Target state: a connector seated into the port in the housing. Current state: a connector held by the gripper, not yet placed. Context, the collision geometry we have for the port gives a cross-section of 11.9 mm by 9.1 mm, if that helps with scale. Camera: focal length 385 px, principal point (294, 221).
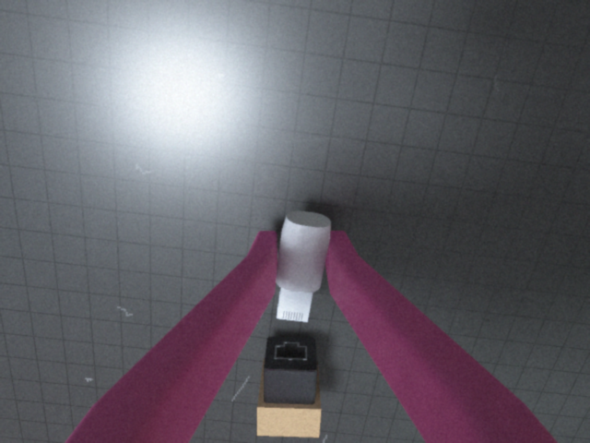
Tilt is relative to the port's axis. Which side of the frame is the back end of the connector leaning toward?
Right

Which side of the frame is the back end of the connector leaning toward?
Right

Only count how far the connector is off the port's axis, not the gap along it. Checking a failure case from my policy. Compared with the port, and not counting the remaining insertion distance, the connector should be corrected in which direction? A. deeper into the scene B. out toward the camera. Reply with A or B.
A

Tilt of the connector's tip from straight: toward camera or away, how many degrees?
Away, 3°
